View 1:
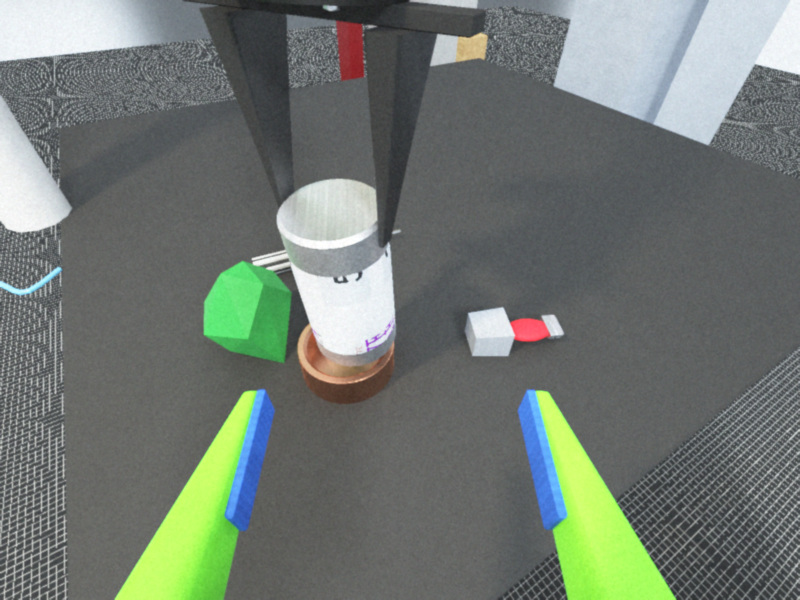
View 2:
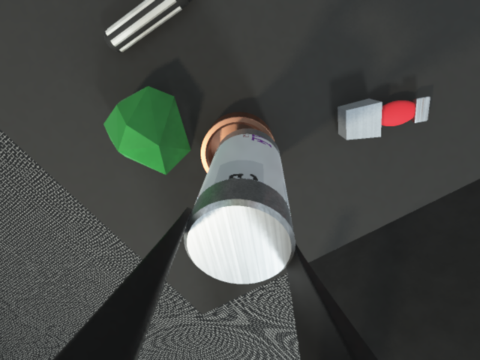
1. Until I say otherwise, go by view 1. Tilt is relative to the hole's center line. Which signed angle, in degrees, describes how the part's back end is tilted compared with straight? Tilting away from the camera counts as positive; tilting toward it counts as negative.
-4°

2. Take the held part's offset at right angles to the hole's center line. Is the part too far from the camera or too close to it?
Too close to the camera, by 1.4 mm.

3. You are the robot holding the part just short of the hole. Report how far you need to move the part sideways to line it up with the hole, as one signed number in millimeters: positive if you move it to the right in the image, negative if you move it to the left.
-7.5 mm

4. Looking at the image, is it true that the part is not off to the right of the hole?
No

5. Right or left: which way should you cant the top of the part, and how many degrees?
Right, 3 degrees

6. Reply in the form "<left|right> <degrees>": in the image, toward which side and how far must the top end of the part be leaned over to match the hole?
right 3

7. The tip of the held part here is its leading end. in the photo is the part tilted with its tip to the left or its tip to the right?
right
